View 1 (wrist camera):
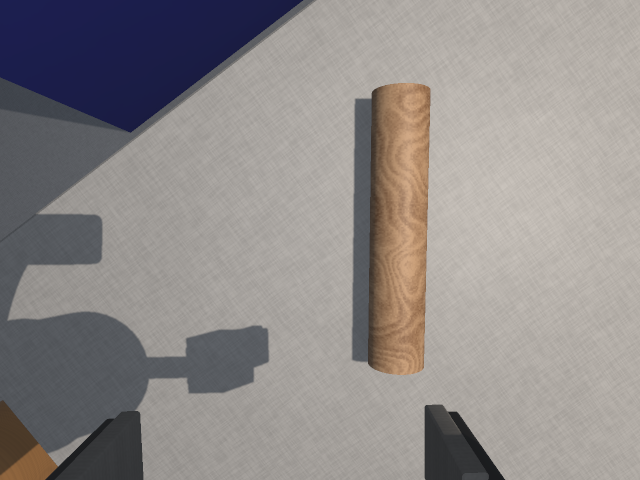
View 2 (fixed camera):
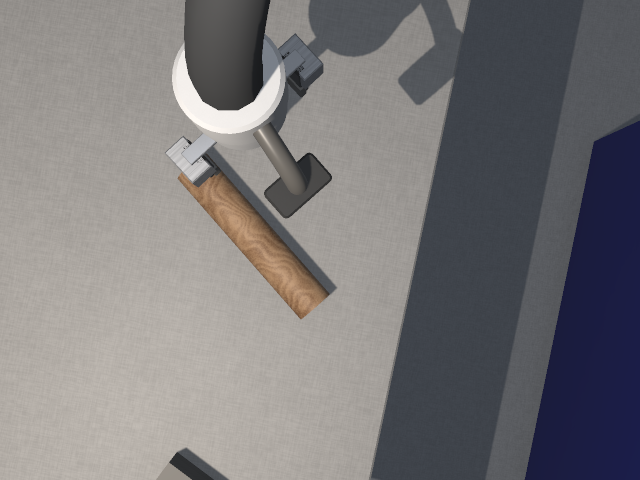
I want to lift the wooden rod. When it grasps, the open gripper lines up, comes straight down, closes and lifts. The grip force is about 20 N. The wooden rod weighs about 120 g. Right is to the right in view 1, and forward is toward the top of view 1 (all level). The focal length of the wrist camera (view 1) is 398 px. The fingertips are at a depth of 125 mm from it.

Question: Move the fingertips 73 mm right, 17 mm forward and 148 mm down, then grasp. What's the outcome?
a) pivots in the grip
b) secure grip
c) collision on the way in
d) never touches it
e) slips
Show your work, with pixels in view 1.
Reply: Open fingertips: [344, 294] and [473, 292]
Their height above the table: 14 mm
Way in: clear.
The fingers overlap it by 23 mm from their tips.
Width at the pads: 37 mm
Once gripped, the pads press on it head-on.
Weight: about 120 g
Center of mass: [398, 231], 43 mm horizontally from the middle of where it's gripped
The pads can hold that.
Answer: b

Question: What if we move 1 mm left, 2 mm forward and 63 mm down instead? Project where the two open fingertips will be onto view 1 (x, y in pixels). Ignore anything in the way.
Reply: [199, 364] and [386, 360]

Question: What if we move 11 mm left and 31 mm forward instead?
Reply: [103, 352] and [389, 346]

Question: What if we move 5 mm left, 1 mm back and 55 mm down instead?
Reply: [184, 377] and [379, 373]

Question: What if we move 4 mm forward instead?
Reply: [142, 436] and [424, 430]
